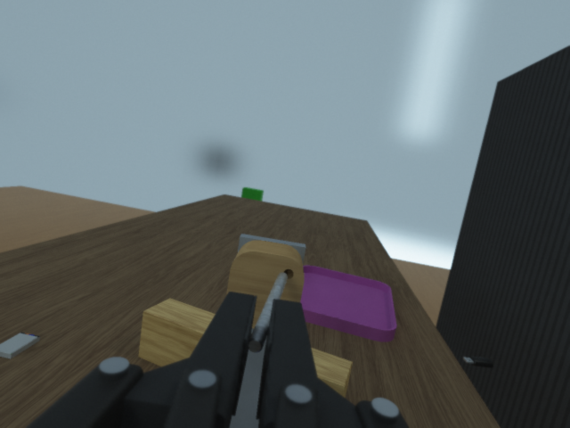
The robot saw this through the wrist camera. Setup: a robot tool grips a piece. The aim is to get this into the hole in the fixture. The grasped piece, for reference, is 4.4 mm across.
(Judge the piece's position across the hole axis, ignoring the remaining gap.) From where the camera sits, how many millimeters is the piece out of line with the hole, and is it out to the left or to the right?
2.5 mm, to the left
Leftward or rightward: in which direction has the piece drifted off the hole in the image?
Leftward
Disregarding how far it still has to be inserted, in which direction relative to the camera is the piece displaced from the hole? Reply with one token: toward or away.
toward
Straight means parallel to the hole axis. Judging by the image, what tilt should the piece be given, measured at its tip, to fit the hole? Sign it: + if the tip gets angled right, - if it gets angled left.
-7°
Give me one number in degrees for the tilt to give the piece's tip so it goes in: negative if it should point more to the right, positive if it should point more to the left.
+7°
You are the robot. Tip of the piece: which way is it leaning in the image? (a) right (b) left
a
